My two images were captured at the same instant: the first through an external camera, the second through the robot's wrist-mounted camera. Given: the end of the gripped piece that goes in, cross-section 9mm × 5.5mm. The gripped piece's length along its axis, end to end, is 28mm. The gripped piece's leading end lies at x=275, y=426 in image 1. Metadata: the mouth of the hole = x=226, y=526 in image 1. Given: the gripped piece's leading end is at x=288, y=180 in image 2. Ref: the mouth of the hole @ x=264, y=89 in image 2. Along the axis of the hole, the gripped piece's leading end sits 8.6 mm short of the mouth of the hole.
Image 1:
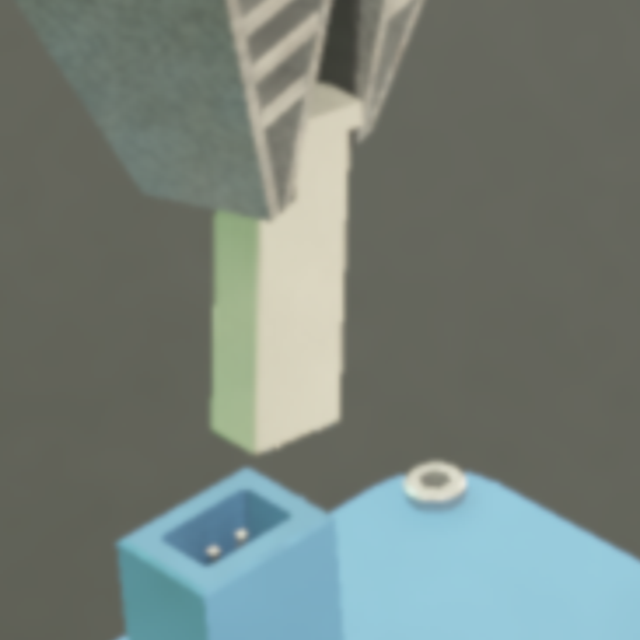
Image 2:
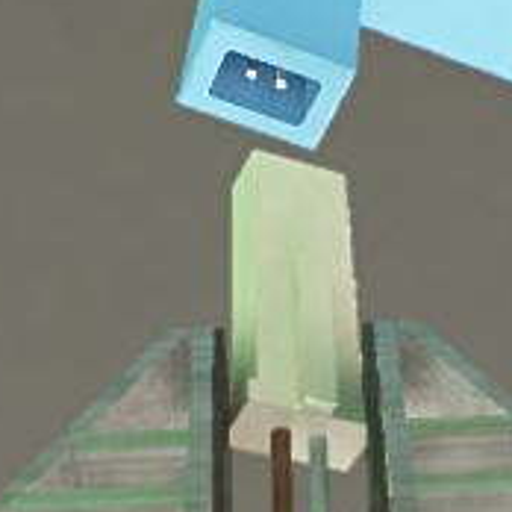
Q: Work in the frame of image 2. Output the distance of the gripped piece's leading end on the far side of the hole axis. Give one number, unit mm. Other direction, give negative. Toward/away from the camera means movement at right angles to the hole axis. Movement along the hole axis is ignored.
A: +3
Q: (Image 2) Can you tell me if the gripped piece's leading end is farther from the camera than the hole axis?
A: yes
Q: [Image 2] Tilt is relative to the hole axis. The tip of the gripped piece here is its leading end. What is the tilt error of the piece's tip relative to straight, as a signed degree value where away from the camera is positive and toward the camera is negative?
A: -2°
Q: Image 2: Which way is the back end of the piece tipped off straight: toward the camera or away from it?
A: The back end is tipped away from the camera.
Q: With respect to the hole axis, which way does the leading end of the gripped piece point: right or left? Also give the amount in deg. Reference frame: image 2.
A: left, 7°
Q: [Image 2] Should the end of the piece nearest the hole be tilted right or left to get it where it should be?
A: right
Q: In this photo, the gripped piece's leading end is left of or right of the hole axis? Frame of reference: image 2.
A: right
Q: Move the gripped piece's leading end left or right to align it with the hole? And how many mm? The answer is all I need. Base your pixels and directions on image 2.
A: left, 3 mm
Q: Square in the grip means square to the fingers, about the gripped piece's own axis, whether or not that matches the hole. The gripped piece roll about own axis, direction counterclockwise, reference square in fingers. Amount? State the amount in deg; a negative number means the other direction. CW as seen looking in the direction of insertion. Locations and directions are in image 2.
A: -24
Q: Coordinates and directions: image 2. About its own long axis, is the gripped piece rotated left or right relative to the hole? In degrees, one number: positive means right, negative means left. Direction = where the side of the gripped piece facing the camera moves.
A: +2
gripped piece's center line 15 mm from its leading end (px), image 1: x=279, y=255
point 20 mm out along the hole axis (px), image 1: x=207, y=313
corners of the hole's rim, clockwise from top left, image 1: x=156, y=538, x=245, y=486, x=295, y=515, x=206, y=568
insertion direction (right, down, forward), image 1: [0.07, 0.89, 0.45]
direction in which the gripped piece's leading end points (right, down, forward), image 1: [-0.02, 0.92, 0.38]
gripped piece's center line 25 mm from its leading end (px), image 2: x=298, y=407
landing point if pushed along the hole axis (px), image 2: x=296, y=120
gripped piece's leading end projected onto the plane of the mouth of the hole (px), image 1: x=282, y=515
